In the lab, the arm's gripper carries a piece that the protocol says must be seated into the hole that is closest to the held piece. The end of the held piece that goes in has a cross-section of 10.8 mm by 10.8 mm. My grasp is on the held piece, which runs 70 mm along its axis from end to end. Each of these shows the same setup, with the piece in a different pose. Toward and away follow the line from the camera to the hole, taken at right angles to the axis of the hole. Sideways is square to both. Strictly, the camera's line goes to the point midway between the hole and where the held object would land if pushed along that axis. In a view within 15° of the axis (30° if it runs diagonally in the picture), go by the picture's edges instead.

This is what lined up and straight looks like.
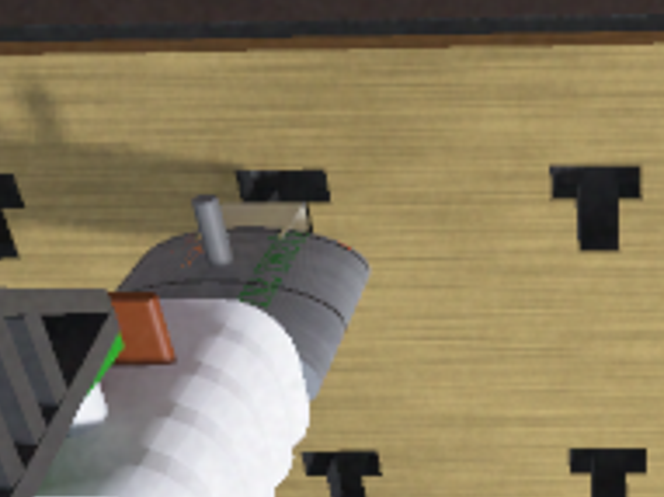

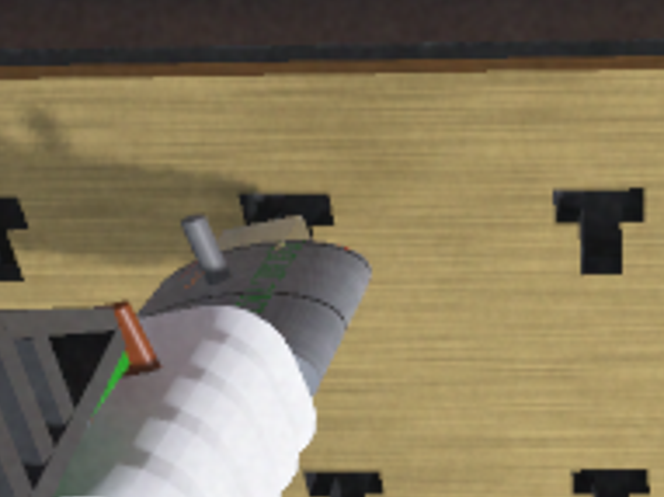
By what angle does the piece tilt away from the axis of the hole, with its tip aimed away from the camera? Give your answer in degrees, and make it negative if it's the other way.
0.4
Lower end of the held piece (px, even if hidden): (279, 259)
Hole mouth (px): (292, 236)
